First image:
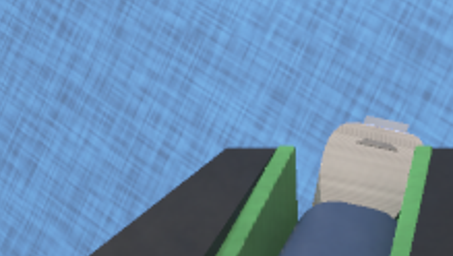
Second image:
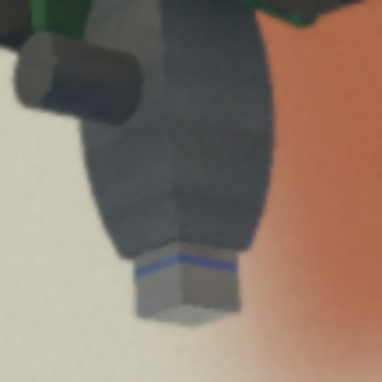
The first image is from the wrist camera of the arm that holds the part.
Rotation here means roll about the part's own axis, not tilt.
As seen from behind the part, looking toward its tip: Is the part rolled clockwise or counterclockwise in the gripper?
Clockwise
